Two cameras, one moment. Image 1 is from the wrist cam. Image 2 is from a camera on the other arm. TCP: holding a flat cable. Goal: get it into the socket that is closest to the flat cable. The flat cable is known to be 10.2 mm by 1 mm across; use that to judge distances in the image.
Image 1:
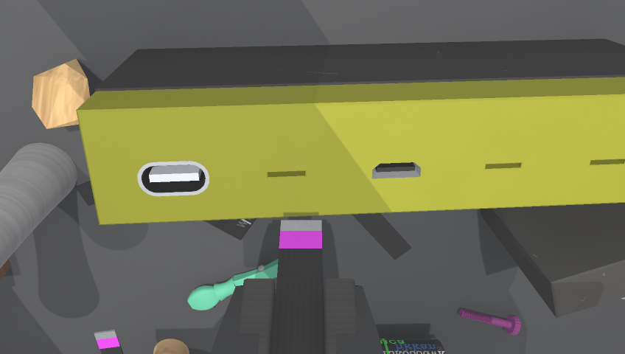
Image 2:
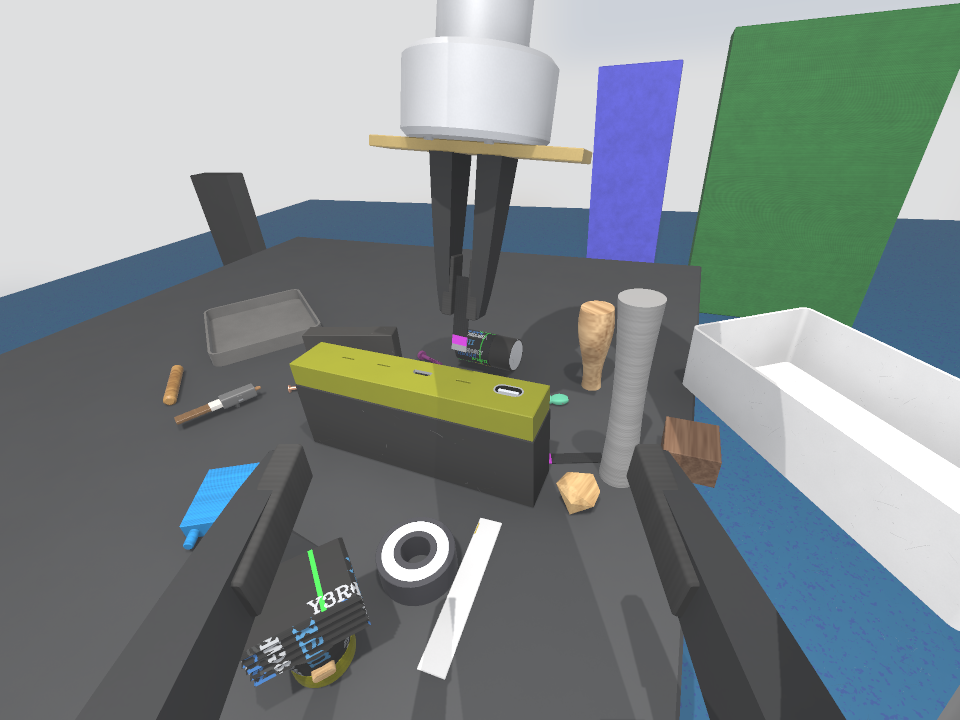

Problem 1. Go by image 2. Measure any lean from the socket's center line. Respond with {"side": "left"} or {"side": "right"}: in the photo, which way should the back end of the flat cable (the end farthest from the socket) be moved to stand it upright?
{"side": "left"}
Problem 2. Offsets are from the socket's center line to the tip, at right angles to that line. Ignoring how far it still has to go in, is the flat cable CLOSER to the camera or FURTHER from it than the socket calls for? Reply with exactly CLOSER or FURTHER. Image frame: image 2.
FURTHER
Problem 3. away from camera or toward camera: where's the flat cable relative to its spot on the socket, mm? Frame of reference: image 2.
away from camera, 4 mm
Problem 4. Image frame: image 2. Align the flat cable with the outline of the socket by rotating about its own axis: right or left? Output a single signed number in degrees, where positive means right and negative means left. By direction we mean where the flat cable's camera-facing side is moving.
0
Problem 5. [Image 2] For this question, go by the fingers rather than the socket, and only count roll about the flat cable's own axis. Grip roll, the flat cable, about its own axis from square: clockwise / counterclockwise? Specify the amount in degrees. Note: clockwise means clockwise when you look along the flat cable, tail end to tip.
0°
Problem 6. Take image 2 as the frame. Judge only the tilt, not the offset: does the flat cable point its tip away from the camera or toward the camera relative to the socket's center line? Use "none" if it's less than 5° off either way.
toward
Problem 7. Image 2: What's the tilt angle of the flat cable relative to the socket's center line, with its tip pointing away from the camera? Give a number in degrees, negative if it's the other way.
-8
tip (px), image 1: [301, 221]
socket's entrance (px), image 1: [286, 174]
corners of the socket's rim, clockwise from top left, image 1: [267, 172], [305, 171], [305, 176], [268, 177]
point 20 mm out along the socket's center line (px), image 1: [289, 207]
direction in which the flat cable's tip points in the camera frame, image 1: [0.00, -0.59, 0.81]
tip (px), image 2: [458, 350]
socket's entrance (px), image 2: [463, 381]
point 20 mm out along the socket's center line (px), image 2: [460, 355]
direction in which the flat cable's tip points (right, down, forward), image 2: [-0.09, 0.92, 0.39]
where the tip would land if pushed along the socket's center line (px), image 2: [461, 377]
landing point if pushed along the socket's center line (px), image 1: [297, 184]
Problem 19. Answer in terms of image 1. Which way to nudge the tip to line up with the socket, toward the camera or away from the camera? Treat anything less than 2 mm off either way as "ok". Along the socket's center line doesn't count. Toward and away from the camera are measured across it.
toward
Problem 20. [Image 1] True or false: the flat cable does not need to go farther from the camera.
True
